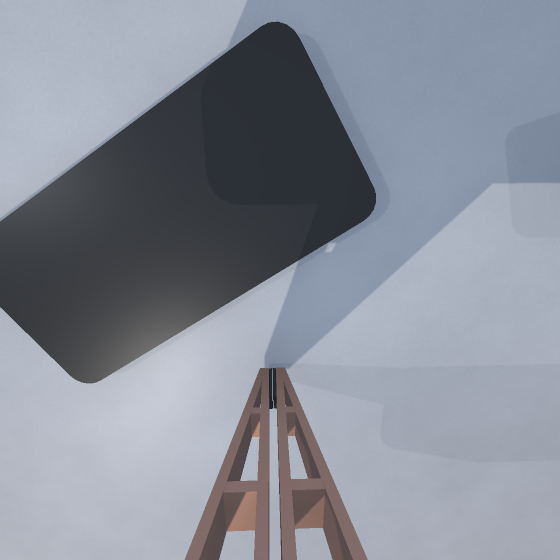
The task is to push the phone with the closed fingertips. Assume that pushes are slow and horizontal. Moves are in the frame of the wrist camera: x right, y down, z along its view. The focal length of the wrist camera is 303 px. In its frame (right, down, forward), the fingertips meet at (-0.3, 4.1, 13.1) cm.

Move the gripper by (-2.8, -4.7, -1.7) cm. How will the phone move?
It slides along with almost no turn.

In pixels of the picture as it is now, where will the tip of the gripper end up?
(198, 262)

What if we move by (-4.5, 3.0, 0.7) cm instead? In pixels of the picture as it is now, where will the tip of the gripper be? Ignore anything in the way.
(174, 434)
